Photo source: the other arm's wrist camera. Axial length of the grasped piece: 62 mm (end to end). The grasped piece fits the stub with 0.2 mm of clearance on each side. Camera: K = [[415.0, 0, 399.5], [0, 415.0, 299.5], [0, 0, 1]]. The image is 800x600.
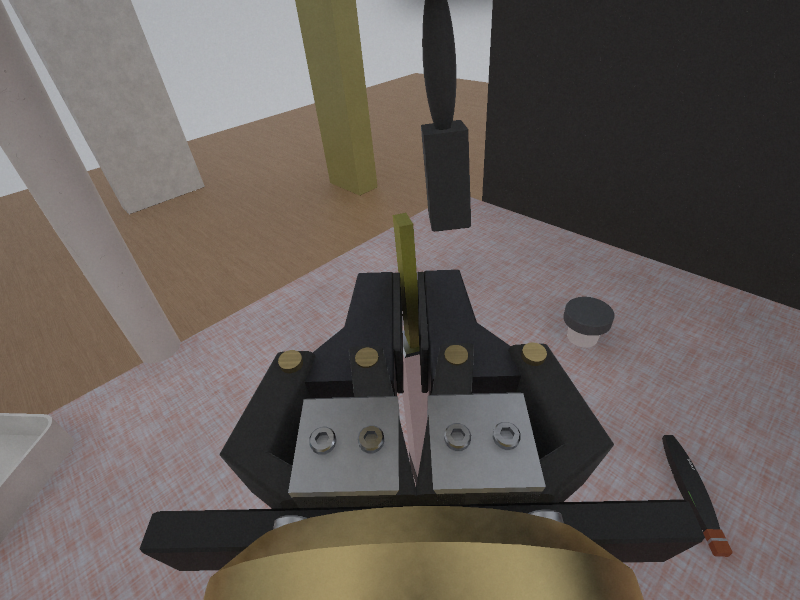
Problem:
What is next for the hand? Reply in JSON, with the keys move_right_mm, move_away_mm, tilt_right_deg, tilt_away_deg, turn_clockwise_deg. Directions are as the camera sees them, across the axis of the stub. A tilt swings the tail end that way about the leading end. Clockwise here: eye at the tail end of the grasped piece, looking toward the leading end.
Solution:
{"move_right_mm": -10.0, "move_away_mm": 3.8, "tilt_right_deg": 2, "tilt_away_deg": -6, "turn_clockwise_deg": -14}
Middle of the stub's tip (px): [402, 219]
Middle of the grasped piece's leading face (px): [448, 220]
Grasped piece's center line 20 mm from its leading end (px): [442, 119]
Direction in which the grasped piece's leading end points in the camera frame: [0.12, 0.84, 0.53]
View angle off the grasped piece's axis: 68°
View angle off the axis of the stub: 63°
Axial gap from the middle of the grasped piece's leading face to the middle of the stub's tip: 1.1 mm
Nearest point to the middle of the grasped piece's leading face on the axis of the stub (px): [402, 215]
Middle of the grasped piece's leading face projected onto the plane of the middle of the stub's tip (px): [448, 224]
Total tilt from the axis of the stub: 6°
